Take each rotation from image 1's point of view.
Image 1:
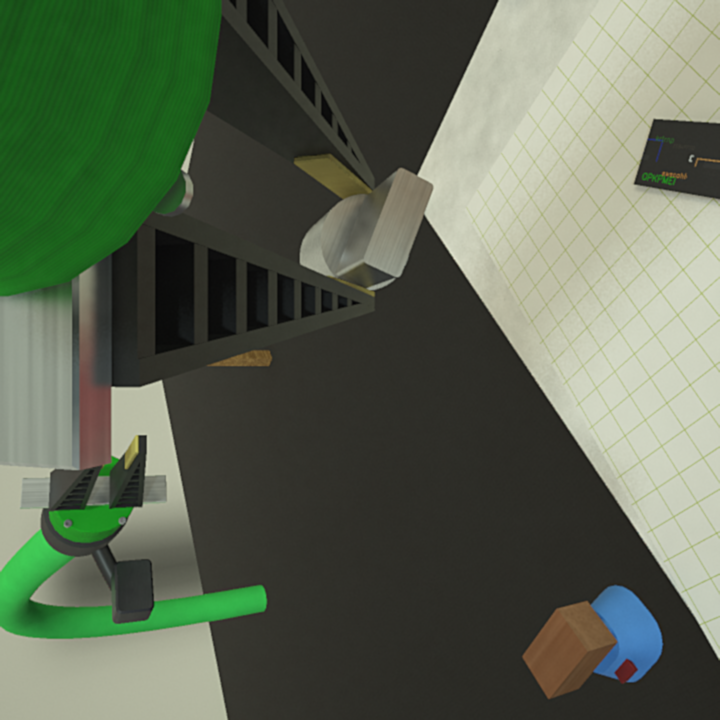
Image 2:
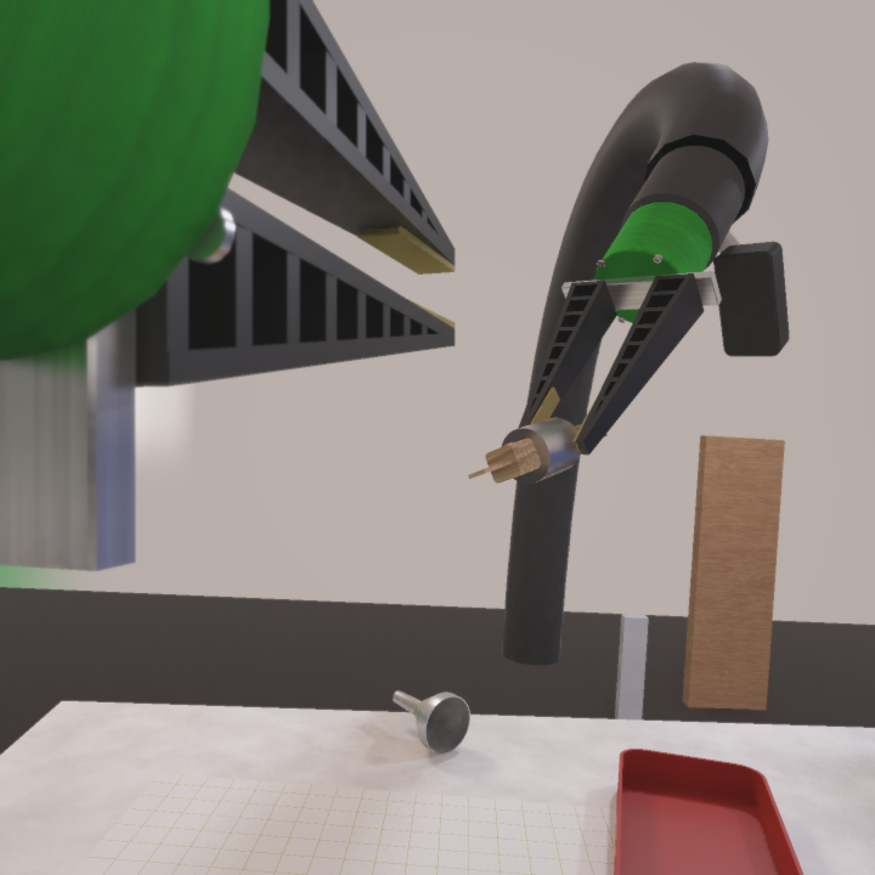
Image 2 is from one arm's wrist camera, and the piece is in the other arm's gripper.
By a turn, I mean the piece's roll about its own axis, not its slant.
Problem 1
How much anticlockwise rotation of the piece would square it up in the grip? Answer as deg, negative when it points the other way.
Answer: 22

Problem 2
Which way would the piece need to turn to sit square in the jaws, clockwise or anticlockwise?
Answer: anticlockwise
